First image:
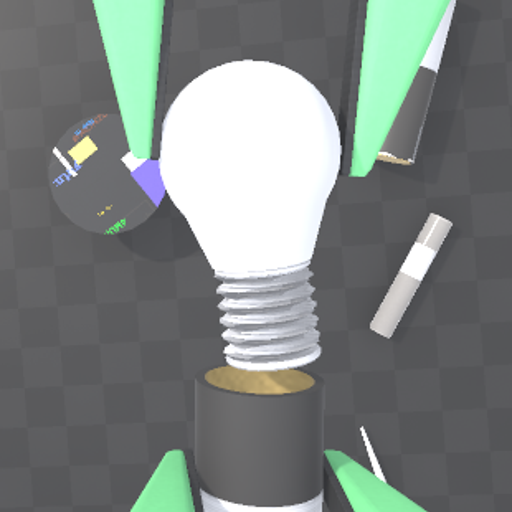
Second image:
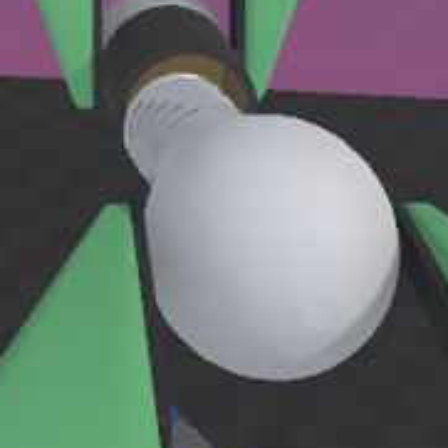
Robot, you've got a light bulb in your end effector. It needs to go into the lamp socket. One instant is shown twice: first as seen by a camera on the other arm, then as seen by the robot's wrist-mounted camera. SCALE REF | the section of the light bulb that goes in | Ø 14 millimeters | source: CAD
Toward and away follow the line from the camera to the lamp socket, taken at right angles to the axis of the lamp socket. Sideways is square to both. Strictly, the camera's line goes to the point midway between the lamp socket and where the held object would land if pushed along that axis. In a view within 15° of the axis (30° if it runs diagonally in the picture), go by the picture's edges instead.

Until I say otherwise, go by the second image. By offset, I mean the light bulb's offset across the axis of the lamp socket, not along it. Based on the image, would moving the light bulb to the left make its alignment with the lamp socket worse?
Yes
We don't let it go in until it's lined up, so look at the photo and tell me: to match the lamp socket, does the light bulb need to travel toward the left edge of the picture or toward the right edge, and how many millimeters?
Toward the right edge, 1.8 mm
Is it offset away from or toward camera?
Toward
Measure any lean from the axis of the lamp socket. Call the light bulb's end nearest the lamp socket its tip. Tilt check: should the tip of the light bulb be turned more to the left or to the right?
right
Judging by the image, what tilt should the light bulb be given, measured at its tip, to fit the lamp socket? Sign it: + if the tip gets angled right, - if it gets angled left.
7°
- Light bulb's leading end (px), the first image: (273, 357)
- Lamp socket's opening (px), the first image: (258, 378)
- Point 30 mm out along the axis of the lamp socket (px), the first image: (261, 169)
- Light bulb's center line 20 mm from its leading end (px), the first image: (256, 220)
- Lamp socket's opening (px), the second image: (186, 113)
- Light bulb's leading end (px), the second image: (175, 122)
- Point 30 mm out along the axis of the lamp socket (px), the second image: (242, 235)
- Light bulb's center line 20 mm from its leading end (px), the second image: (233, 198)
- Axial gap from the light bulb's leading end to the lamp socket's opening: 3.0 mm
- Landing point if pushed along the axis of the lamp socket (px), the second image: (171, 112)
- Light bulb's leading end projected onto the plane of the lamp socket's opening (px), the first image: (272, 378)
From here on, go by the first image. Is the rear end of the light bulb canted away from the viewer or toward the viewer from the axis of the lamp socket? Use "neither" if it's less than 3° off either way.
neither
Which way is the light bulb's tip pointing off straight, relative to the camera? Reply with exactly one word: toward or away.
away
